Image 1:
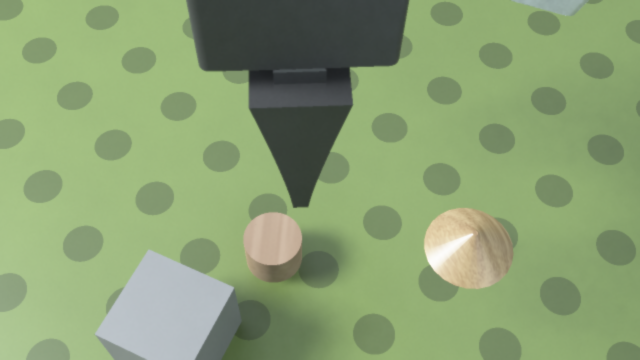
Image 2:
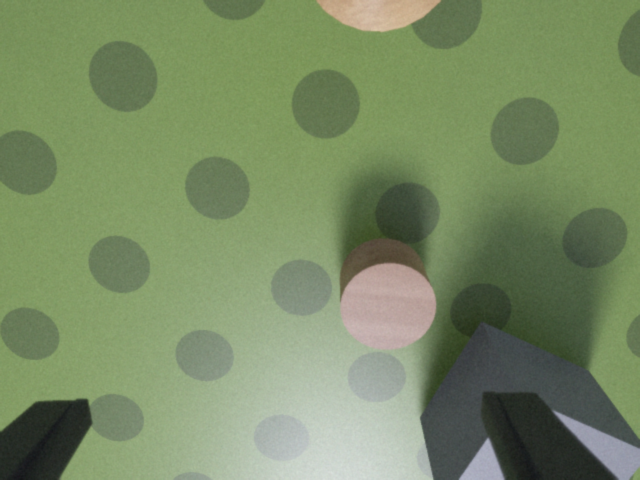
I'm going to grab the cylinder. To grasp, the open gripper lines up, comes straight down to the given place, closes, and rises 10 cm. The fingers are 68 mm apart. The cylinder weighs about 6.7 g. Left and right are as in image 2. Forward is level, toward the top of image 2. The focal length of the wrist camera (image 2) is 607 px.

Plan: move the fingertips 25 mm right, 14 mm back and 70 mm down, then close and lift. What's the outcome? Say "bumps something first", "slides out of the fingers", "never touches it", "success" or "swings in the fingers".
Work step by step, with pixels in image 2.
Open fingertips: (271, 307) and (506, 302)
Their height above the table: 13 mm
Way in: clear.
The fingers overlap it by 7 mm from their tips.
Width at the pads: 25 mm
Once gripped, the pads press on it head-on.
Weight: about 6.7 g
Center of mass: (385, 292), 3 mm horizontally from the middle of where it's gripped
The pads can hold that.
Answer: success

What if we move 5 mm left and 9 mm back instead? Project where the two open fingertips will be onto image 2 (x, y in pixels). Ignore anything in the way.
(69, 453) and (447, 448)

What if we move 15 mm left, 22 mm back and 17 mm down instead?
(63, 451) and (381, 447)

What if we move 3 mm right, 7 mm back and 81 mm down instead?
(203, 270) and (427, 265)
